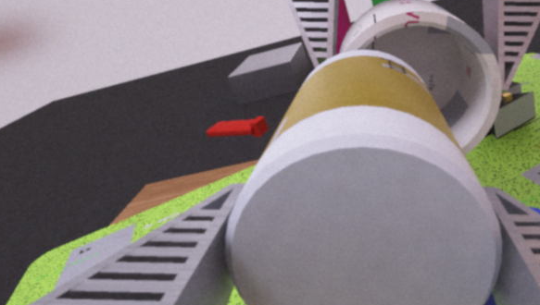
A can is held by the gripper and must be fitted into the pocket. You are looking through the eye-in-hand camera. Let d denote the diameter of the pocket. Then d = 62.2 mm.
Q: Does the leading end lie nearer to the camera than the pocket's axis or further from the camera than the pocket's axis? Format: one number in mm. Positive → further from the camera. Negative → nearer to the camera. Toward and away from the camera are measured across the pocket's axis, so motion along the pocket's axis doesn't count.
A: 4.4

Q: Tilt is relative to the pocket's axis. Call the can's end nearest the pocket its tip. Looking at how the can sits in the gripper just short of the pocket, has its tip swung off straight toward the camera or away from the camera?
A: Its tip has swung 2° away from the camera.

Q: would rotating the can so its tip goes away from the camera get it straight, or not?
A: no
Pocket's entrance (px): [415, 98]
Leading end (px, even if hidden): [363, 117]
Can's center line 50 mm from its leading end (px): [363, 169]
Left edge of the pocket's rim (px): [345, 109]
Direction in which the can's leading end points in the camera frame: [0.02, -0.34, 0.94]
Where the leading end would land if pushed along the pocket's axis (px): [363, 115]
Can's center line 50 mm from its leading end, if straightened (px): [362, 174]
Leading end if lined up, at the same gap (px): [415, 99]
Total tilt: 2°
